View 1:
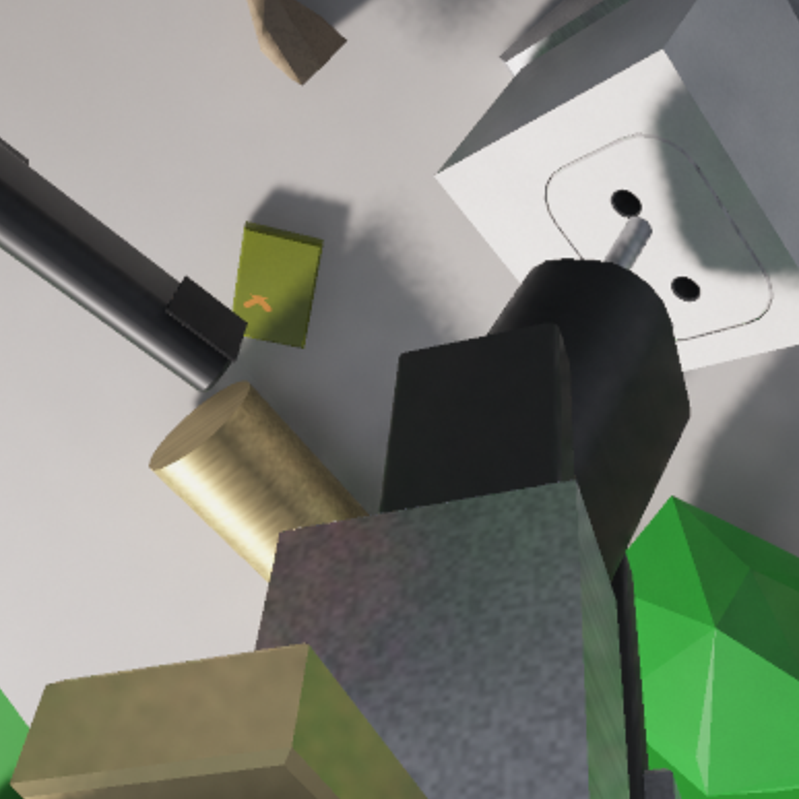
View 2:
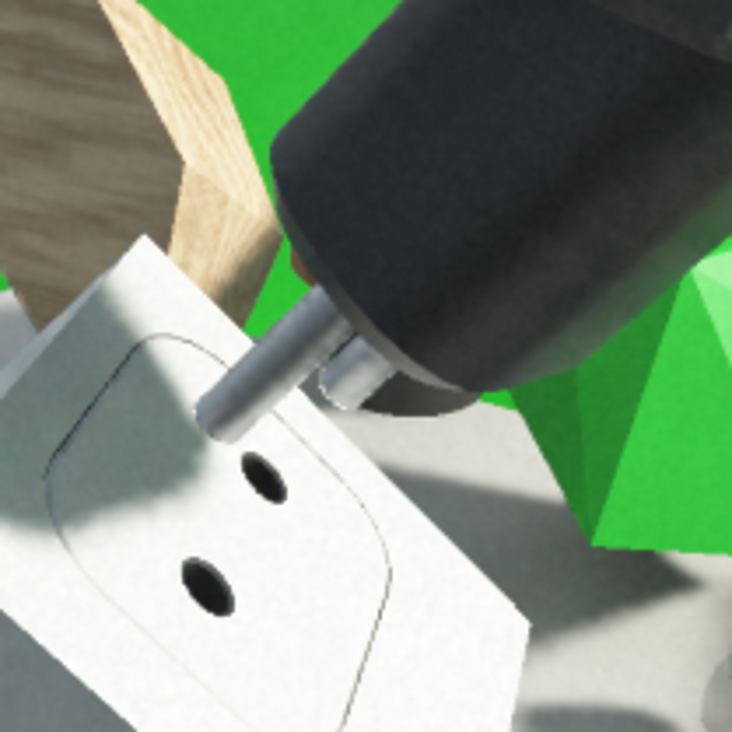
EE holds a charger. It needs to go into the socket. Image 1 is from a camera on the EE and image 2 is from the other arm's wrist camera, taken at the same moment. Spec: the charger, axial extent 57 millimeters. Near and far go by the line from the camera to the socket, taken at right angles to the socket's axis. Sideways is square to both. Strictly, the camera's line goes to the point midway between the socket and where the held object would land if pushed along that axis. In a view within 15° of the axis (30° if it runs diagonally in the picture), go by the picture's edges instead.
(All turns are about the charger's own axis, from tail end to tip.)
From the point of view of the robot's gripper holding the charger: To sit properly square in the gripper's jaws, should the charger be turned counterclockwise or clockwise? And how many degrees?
Clockwise, 2 degrees
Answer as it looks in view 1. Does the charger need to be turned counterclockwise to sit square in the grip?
No
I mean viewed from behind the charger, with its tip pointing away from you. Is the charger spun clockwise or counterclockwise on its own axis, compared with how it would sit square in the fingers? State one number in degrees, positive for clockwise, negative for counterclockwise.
-2
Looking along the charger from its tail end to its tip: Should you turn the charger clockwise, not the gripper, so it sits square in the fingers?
Yes
